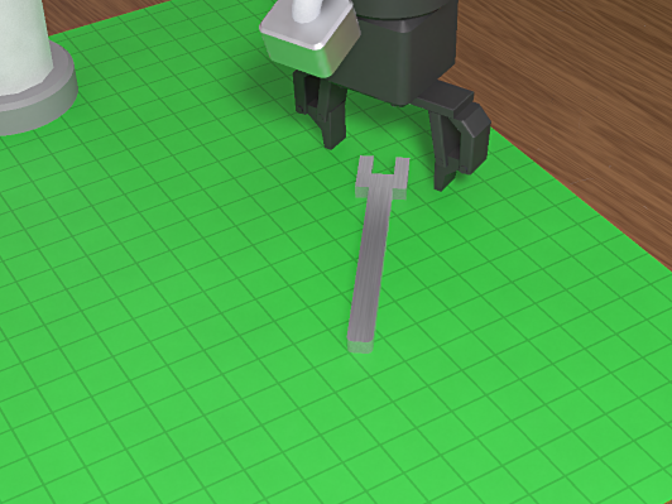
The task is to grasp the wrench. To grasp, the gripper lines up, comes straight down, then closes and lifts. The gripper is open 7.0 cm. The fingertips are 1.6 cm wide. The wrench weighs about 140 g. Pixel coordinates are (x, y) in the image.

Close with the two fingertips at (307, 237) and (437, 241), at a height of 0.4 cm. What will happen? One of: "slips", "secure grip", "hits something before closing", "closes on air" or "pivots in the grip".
secure grip
